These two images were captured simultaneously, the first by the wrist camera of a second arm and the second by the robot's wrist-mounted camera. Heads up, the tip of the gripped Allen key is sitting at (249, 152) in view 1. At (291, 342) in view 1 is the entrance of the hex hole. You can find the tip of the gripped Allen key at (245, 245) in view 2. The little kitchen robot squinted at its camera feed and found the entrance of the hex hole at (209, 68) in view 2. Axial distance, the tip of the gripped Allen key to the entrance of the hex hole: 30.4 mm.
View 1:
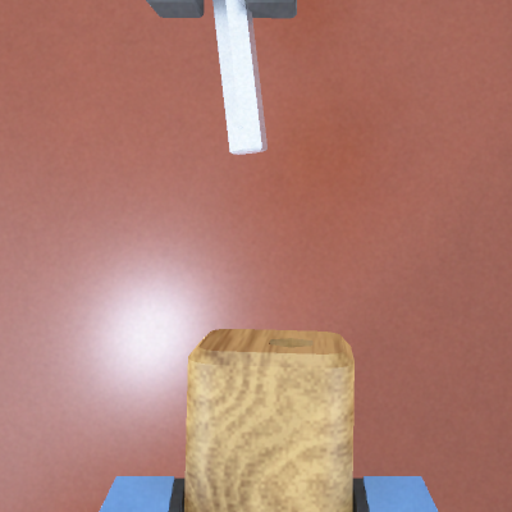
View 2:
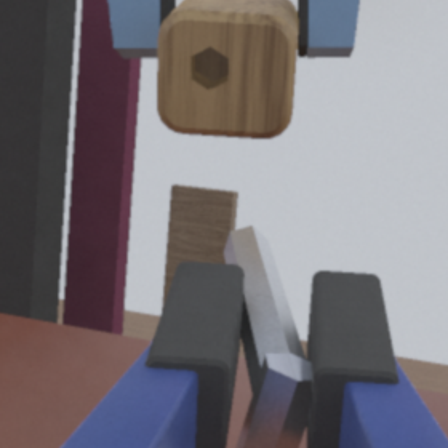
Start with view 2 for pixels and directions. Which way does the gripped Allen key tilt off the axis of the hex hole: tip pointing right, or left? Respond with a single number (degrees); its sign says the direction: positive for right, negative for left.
-8
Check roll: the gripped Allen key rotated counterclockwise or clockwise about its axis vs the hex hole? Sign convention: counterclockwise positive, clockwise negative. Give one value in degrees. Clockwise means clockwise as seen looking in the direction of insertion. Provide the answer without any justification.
-13
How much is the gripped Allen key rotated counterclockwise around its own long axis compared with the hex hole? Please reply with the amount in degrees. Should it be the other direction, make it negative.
-13
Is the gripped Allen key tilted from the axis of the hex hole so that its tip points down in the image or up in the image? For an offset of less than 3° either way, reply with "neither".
neither
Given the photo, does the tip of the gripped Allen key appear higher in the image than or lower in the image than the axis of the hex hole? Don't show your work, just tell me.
Lower
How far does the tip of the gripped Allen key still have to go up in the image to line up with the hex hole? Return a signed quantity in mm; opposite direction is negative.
+22.5
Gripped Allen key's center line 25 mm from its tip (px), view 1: (233, 19)
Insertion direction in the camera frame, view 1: [-0.02, 1.00, -0.04]
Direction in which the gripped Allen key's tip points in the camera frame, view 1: [0.12, 0.99, -0.06]
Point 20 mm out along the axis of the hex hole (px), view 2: (199, 89)
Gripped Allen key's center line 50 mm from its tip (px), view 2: (283, 389)
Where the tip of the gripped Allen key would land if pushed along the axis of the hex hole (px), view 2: (254, 193)
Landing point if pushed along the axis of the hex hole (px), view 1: (245, 318)
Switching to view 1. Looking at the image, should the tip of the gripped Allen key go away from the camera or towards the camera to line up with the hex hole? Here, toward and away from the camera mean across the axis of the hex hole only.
Towards
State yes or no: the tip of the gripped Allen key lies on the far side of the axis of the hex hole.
Yes
